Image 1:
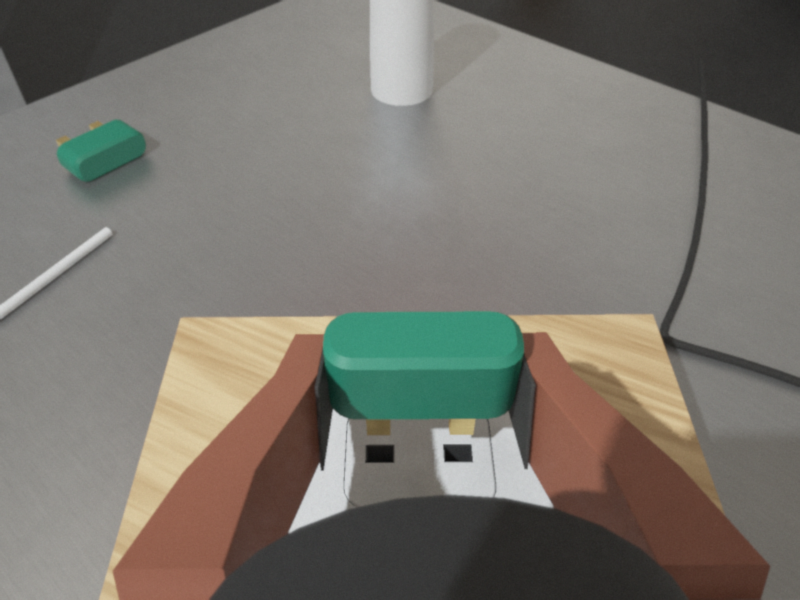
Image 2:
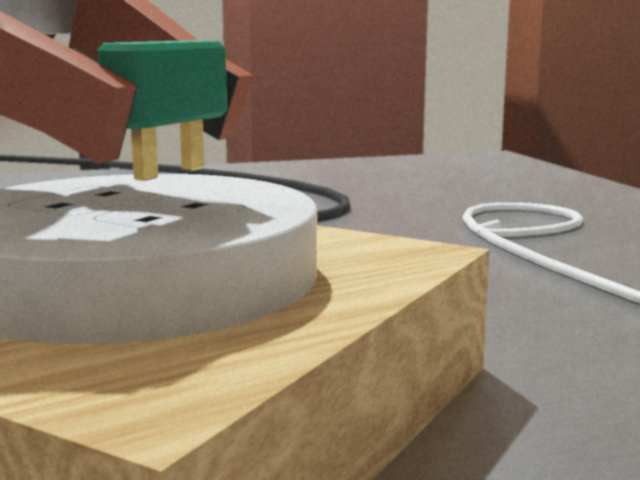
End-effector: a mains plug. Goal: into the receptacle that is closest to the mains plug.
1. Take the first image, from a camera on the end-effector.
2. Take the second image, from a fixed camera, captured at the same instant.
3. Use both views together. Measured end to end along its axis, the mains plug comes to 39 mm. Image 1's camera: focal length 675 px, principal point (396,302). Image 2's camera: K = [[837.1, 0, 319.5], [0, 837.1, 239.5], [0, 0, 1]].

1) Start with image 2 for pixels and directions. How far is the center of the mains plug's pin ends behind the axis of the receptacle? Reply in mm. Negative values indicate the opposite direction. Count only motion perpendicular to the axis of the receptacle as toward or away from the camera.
0.0
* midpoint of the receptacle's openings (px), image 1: (418,453)
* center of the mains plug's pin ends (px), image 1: (419,430)
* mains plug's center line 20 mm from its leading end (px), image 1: (421,385)
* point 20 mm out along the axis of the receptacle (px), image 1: (420,413)
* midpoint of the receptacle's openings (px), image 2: (172,212)
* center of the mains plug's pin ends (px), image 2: (170,174)
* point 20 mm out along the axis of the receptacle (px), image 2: (169,147)
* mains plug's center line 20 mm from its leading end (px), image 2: (167,108)
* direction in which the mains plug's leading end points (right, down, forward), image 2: [0.00, 0.97, 0.25]
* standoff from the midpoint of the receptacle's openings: 11.9 mm
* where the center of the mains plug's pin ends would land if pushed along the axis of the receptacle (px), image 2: (172,212)
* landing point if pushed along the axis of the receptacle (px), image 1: (418,453)
